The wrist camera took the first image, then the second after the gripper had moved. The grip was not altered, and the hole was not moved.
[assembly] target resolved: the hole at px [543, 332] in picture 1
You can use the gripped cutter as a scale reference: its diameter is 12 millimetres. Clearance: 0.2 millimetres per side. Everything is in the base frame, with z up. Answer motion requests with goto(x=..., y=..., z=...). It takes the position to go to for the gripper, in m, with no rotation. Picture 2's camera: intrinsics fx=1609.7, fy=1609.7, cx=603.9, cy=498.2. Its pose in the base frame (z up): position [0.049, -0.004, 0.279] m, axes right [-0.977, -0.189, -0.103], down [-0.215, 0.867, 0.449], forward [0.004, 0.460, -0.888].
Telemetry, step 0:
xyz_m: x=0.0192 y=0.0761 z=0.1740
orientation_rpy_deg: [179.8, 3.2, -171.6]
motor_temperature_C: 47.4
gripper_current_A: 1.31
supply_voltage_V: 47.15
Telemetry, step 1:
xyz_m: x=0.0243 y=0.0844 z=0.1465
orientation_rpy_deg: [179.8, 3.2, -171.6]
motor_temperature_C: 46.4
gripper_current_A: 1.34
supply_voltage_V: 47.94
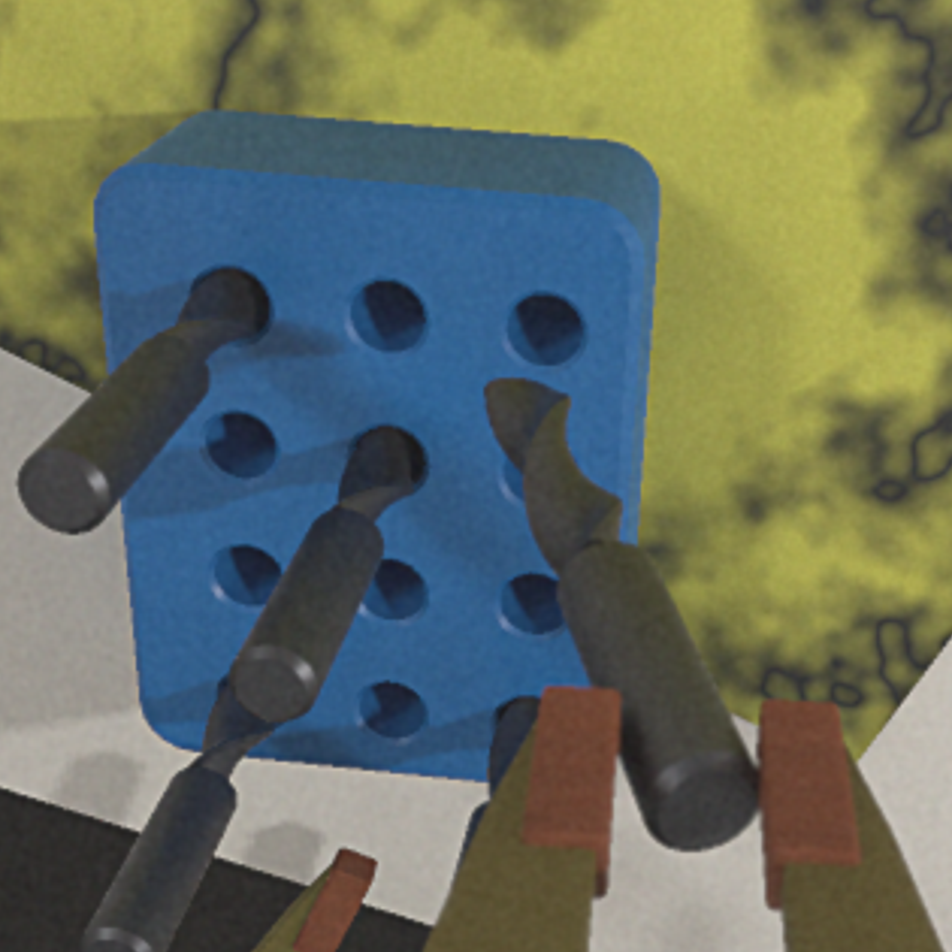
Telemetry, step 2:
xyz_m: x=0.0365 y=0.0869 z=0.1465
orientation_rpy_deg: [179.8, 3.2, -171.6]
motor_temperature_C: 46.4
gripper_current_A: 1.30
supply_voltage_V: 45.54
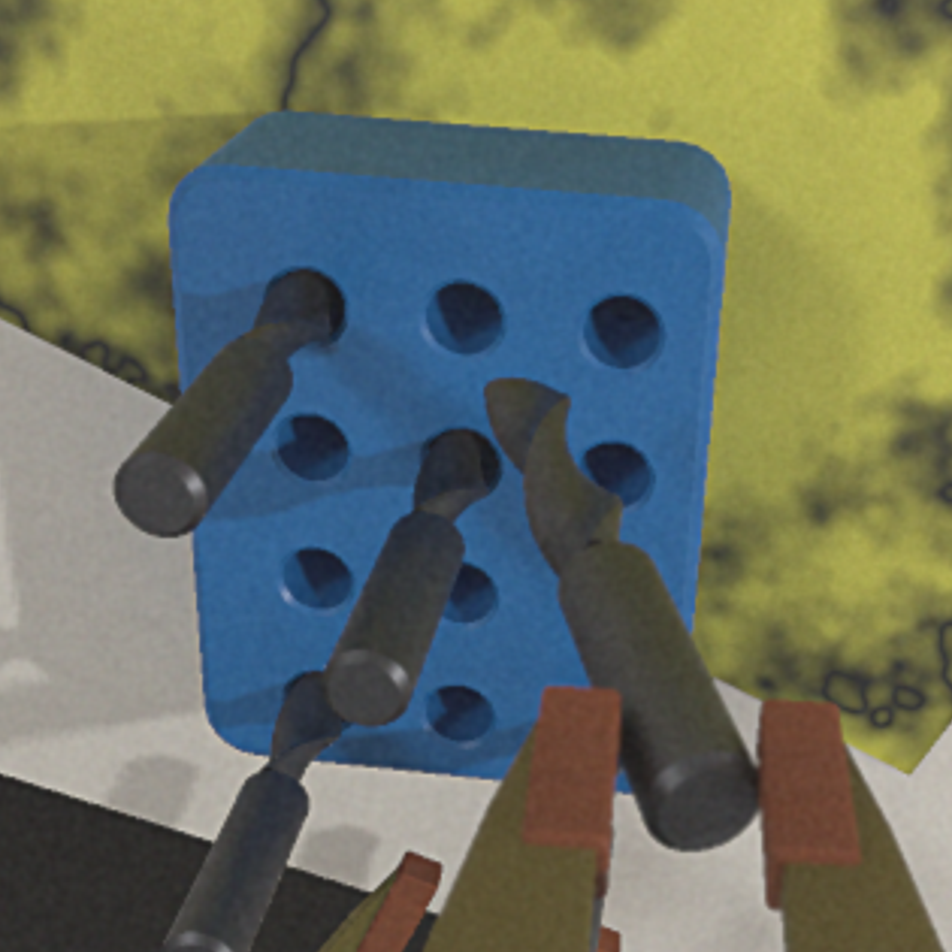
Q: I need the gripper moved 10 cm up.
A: goto(x=0.0365, y=0.0869, z=0.2465)
